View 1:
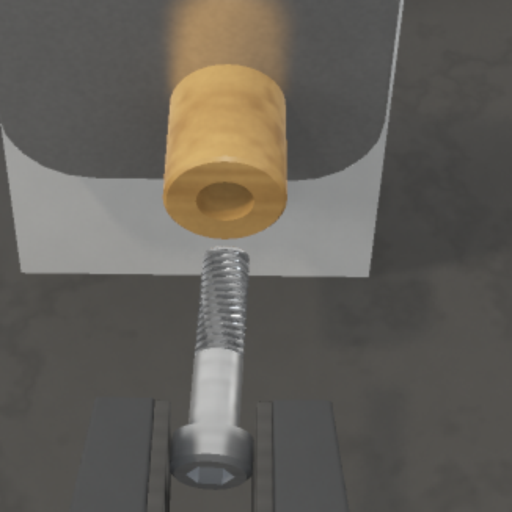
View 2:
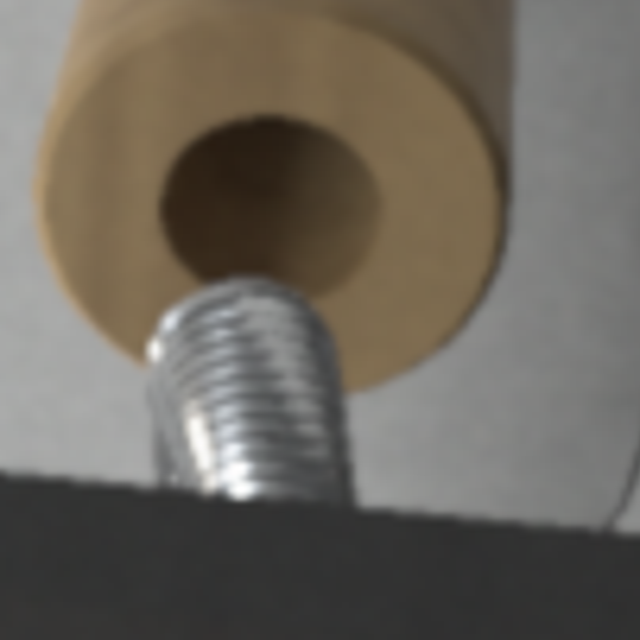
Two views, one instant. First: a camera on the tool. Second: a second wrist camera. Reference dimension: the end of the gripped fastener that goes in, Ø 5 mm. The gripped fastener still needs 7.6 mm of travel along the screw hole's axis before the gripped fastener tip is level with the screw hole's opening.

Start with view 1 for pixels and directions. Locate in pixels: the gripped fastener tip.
[226, 256]
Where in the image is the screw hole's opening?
[225, 201]
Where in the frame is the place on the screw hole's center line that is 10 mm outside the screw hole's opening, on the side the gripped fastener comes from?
[222, 276]
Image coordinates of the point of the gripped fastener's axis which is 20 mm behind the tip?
[212, 447]
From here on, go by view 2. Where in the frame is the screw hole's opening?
[271, 212]
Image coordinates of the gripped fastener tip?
[242, 354]
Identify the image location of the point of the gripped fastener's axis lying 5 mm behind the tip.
[254, 477]
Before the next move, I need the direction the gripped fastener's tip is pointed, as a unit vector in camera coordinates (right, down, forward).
[-0.15, -0.45, 0.88]
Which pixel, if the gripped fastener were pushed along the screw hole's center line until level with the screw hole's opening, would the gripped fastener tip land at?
[266, 201]
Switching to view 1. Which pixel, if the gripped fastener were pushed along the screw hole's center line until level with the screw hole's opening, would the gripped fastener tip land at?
[228, 200]
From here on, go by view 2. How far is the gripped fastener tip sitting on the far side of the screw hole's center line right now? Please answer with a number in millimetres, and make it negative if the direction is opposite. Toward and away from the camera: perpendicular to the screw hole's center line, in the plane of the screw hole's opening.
-0.3
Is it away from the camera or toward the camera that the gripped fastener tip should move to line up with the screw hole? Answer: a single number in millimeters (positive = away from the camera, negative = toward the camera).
0.3
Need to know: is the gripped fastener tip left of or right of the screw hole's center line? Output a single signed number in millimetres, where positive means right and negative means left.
-0.2
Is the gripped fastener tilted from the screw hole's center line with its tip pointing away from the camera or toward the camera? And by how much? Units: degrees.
Toward, 1.9°
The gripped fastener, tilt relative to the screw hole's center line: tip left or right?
Left
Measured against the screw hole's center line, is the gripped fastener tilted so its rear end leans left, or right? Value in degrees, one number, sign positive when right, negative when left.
8.8
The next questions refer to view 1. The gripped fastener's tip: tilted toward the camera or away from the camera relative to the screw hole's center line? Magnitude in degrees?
Toward, 8.7°
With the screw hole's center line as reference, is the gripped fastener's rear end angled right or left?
Left
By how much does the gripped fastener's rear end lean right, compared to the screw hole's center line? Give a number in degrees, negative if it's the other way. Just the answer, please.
-2.4
